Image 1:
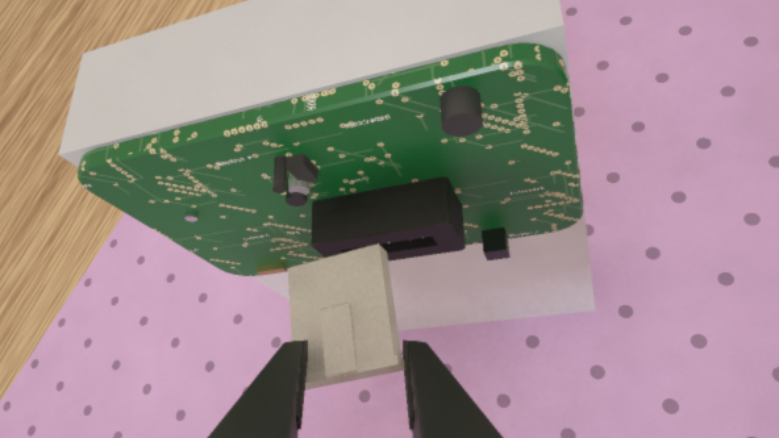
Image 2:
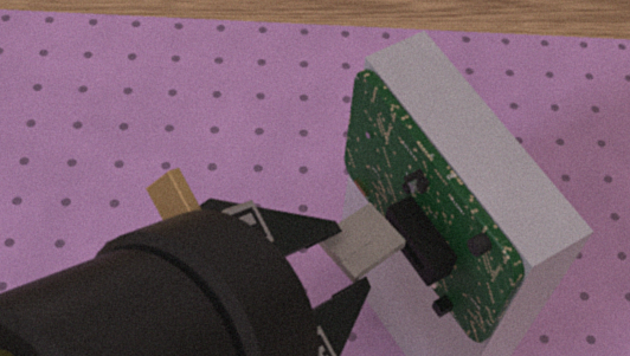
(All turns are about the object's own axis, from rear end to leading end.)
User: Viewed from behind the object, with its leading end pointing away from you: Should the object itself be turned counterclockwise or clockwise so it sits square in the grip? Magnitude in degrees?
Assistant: clockwise, 22°
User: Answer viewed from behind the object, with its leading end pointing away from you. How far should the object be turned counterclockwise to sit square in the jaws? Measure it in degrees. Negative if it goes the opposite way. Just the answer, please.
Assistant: -22
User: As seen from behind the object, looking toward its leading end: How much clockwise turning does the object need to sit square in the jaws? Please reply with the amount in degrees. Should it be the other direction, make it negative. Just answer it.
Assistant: +22
